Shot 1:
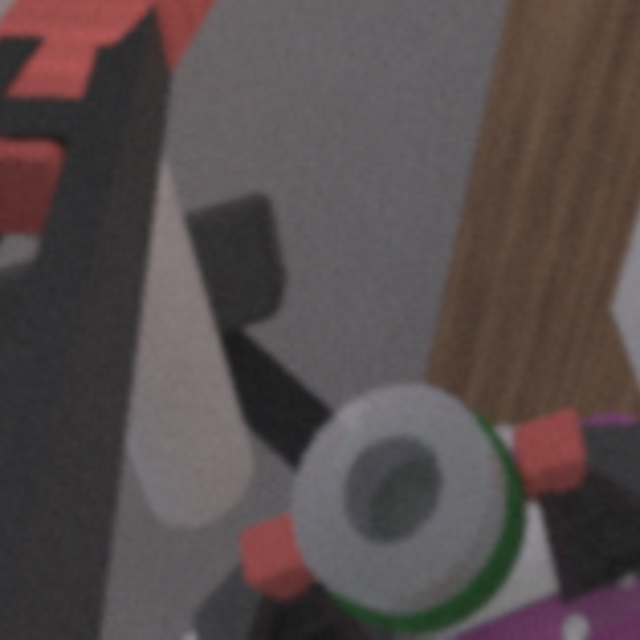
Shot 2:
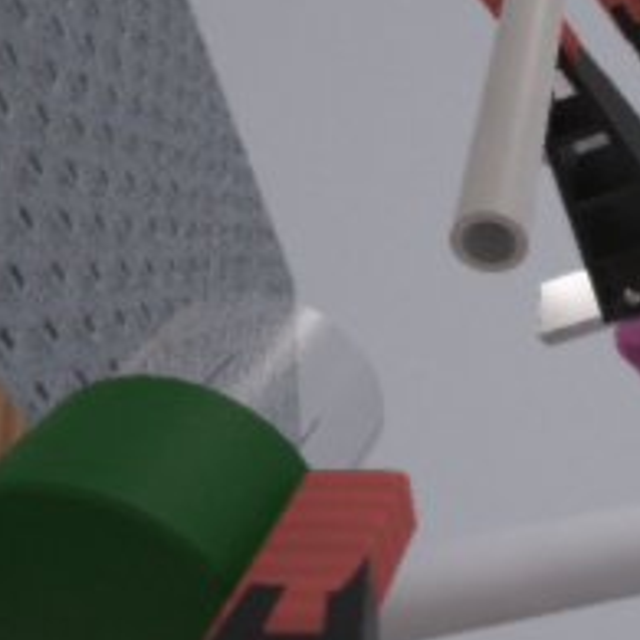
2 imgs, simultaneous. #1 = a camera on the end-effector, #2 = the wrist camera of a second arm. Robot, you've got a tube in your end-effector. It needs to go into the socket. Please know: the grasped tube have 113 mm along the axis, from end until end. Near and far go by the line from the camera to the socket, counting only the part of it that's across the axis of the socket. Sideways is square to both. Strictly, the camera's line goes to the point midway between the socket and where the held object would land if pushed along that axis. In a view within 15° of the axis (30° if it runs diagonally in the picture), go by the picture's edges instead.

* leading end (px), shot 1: (200, 475)
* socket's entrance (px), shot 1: (392, 489)
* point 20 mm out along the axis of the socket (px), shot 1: (364, 464)
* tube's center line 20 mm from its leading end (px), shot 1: (170, 386)
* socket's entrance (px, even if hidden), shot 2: (271, 392)
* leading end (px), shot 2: (489, 242)
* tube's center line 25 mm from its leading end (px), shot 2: (508, 139)
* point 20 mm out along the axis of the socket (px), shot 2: (342, 306)
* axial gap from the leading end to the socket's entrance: 36.2 mm
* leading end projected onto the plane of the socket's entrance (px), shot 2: (395, 384)
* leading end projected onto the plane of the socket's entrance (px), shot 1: (277, 518)

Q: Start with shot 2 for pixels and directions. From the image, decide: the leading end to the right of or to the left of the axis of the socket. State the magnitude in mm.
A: 10.0 mm right

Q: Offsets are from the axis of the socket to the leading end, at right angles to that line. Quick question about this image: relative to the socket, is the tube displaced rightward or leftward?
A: It's displaced rightward.

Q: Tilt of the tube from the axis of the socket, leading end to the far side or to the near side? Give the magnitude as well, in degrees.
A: 6° to the far side

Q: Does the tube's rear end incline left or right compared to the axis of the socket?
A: left

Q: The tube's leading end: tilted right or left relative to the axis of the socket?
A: right

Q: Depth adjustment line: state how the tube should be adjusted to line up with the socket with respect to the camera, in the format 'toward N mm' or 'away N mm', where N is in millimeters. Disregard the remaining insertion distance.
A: away 10.2 mm

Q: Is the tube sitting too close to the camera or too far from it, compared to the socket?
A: Too close

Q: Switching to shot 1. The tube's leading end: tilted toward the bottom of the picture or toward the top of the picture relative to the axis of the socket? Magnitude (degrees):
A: 15° down

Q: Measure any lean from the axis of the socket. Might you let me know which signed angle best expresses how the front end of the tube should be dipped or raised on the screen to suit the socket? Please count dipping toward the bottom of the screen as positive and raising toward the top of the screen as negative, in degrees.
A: -15°
